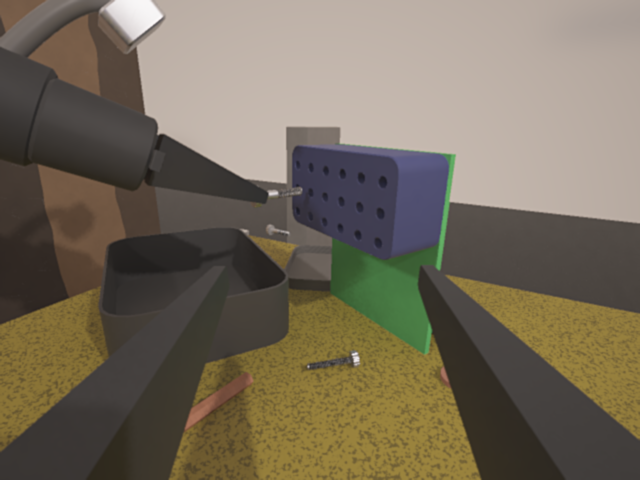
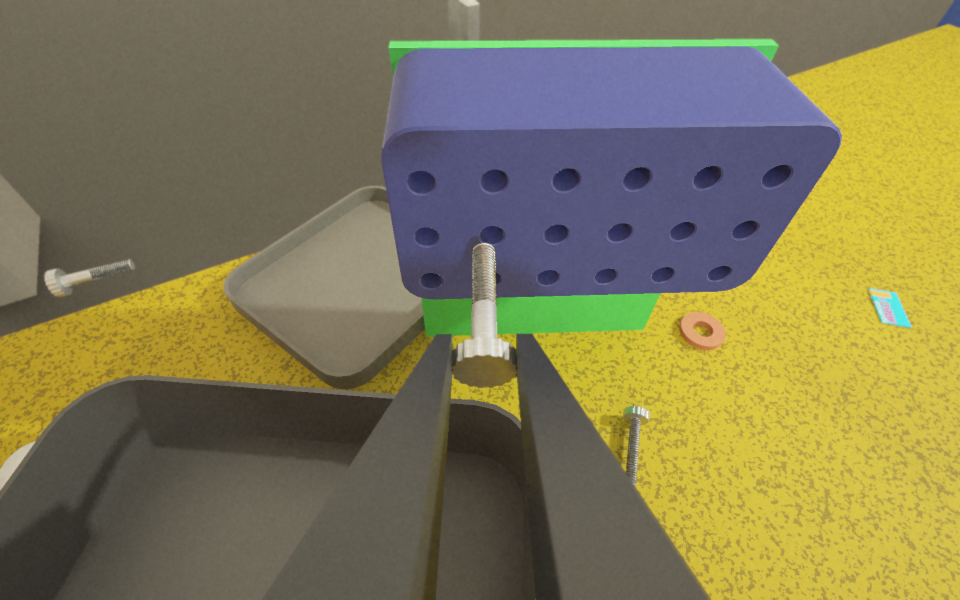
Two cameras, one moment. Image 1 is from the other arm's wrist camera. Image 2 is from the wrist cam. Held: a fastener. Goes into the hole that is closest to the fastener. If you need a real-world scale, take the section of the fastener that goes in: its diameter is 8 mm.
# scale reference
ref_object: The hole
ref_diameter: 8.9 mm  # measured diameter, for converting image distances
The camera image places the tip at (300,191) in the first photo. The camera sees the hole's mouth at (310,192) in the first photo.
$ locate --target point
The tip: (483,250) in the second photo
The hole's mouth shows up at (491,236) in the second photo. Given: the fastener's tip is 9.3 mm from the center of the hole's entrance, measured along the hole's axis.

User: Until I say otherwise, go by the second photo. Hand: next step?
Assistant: Swing the fastener's rear end 3 degrees right, pivoting on its tip. Shift the fastener 3 mm right and 2 mm away from the camera. Then slide it straight in.
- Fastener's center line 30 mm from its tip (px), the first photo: (271,194)
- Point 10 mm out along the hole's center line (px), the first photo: (301,193)
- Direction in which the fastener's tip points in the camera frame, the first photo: [0.85, -0.18, 0.50]
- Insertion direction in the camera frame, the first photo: [0.82, -0.17, 0.55]
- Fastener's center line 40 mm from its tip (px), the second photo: (484,347)
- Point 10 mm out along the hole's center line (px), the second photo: (493,255)
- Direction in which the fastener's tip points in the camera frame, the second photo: [0.00, -0.78, 0.62]
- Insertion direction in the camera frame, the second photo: [-0.05, -0.77, 0.64]
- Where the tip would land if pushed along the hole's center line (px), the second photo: (482,232)
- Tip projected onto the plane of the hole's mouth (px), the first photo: (308,190)
